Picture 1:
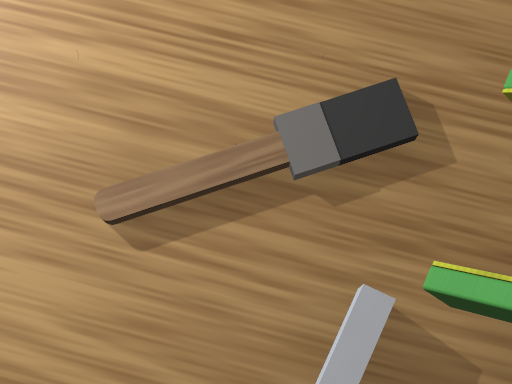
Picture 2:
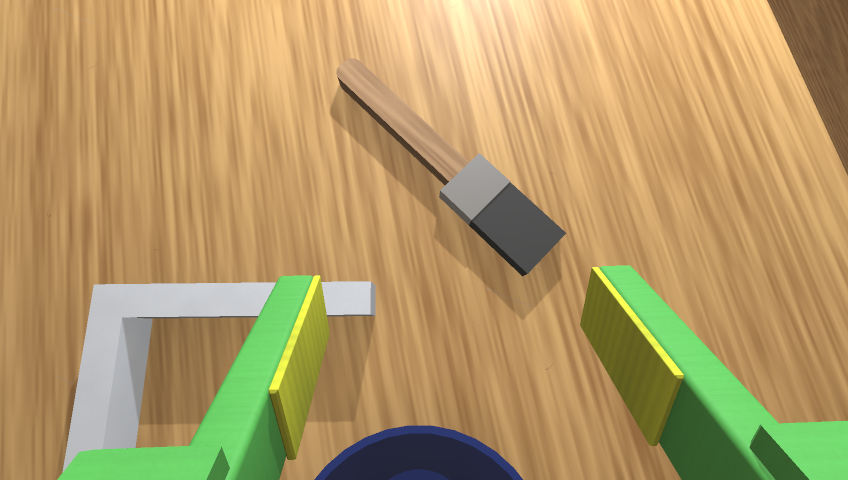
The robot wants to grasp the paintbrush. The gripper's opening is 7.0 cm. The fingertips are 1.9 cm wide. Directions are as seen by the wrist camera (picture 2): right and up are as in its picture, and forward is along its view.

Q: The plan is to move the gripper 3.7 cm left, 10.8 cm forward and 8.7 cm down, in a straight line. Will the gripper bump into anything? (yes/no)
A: yes

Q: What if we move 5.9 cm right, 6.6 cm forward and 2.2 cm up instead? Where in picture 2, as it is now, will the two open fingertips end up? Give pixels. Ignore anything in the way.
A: [499, 230] and [658, 225]

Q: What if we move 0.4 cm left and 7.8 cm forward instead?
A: [358, 277] and [509, 273]

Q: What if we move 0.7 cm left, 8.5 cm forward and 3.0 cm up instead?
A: [354, 214] and [500, 210]

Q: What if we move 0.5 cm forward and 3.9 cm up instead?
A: [330, 164] and [577, 158]
